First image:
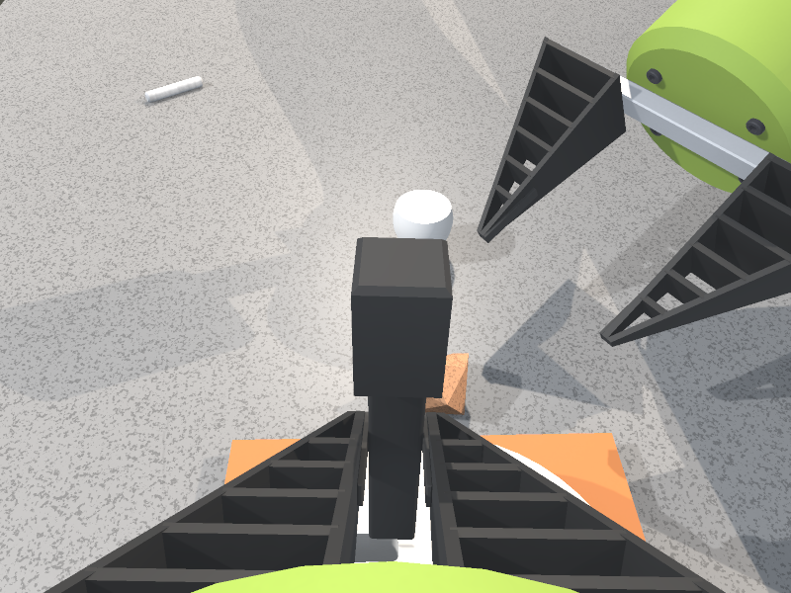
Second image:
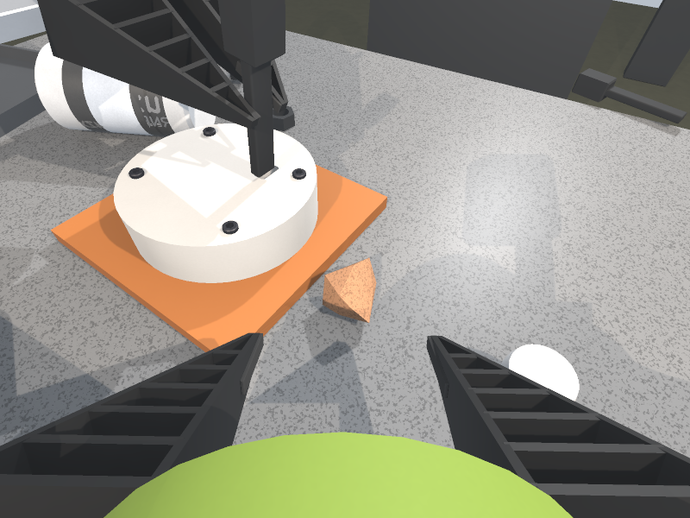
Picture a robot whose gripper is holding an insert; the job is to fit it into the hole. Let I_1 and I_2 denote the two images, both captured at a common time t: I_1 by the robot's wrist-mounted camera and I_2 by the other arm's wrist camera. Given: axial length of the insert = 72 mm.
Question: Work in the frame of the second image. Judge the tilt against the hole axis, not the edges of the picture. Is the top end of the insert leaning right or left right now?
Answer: Right
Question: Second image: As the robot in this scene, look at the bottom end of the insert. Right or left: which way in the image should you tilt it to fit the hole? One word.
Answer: right
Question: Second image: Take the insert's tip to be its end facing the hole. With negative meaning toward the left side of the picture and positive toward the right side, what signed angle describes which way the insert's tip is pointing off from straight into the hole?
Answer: -4°
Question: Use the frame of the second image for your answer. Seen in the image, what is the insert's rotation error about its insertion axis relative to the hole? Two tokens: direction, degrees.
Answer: clockwise 2
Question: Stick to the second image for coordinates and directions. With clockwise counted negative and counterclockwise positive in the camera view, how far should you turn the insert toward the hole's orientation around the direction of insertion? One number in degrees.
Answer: +2°
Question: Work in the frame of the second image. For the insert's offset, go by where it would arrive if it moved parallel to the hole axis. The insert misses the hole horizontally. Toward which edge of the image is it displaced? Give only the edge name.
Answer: left
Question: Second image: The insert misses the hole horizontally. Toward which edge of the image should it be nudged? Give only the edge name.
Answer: right
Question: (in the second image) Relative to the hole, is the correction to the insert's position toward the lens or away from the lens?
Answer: Away from the lens
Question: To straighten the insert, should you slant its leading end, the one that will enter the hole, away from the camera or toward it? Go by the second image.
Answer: toward
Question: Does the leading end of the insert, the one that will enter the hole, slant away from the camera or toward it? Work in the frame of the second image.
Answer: away
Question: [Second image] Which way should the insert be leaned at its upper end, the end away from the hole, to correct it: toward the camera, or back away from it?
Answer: Back away from it
